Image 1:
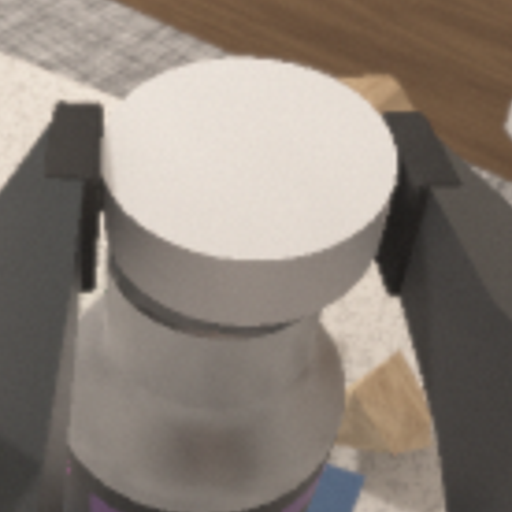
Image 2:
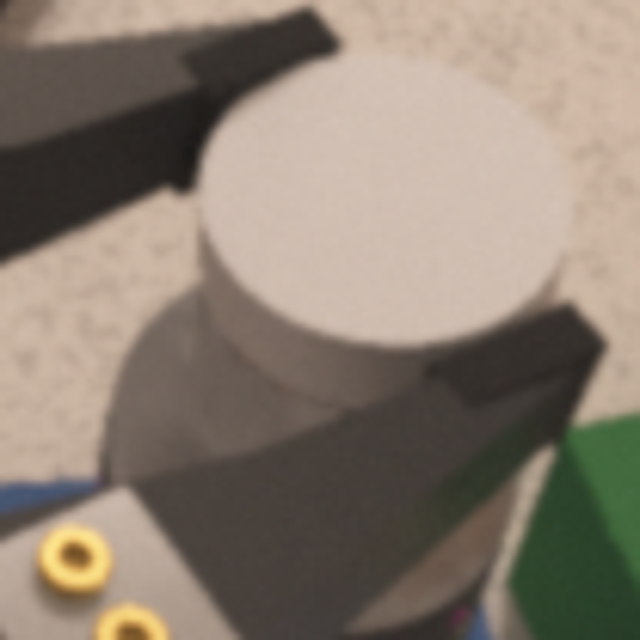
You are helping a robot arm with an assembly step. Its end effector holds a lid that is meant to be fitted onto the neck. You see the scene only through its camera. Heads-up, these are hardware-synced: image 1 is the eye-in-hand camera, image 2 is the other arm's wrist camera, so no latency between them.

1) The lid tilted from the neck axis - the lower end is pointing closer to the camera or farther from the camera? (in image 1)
Farther
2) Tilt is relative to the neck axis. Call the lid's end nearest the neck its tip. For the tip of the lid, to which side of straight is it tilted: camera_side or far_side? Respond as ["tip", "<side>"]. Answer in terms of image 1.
["tip", "far_side"]
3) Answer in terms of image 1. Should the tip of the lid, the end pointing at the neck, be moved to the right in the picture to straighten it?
No
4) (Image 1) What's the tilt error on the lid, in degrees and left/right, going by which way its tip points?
2° right
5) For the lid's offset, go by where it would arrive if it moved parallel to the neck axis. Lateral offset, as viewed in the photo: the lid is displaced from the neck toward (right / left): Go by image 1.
Right
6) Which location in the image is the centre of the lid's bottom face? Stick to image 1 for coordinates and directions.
(243, 215)
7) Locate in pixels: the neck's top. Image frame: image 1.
(221, 249)
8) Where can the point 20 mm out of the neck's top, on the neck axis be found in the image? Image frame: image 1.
(237, 125)
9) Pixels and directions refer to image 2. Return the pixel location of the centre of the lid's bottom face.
(376, 265)
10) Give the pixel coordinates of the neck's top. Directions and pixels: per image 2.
(353, 285)
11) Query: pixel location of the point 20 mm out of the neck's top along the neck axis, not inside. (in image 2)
(386, 163)
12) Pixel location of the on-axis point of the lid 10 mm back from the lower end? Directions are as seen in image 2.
(383, 204)
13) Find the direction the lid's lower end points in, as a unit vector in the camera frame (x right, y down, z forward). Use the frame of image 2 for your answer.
[0.08, 0.65, 0.76]
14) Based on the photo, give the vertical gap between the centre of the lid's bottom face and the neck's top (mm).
6.0 mm
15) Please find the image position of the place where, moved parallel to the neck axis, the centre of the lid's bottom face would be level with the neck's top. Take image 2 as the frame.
(367, 300)
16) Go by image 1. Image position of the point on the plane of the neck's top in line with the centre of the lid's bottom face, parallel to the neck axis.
(237, 249)
